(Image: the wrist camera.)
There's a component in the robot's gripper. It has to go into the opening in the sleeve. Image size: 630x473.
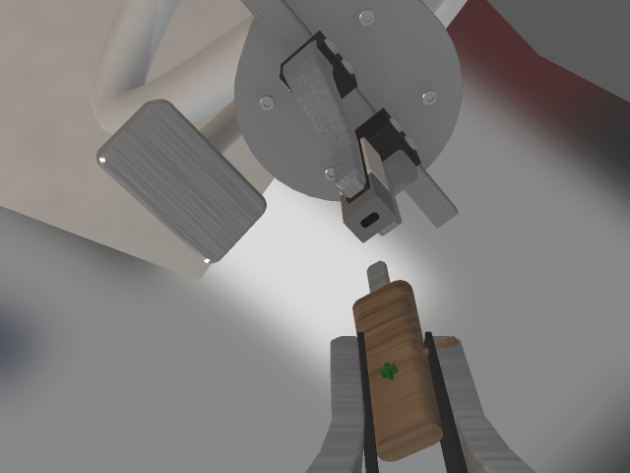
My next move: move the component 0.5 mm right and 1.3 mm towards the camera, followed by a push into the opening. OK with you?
No. That move goes the wrong way. Turn the component 8° counterclockwise, as seen from its back end. Shift the component 0.5 mm right and 1.3 mm away from the camera. Then slide it straight in.
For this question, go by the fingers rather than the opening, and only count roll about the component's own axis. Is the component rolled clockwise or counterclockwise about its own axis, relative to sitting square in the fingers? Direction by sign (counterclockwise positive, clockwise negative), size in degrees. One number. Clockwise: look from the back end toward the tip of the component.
+32
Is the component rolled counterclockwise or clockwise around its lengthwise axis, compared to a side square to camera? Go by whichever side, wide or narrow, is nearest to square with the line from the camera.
Counterclockwise
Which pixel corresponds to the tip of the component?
x=376, y=265
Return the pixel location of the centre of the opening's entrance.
x=369, y=219
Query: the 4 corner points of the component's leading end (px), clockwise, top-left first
x=368, y=266, x=381, y=259, x=383, y=264, x=371, y=270
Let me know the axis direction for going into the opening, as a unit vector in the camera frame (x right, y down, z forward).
[-0.02, -0.49, 0.87]
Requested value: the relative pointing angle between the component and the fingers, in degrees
2°
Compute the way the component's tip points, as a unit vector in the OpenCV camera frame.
[-0.02, -0.49, 0.87]
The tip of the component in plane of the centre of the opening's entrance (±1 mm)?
No
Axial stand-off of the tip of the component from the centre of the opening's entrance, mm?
21.1 mm
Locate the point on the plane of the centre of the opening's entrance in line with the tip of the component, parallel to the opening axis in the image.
x=366, y=215
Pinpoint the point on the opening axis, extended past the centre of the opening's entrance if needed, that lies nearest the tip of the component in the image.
x=379, y=270
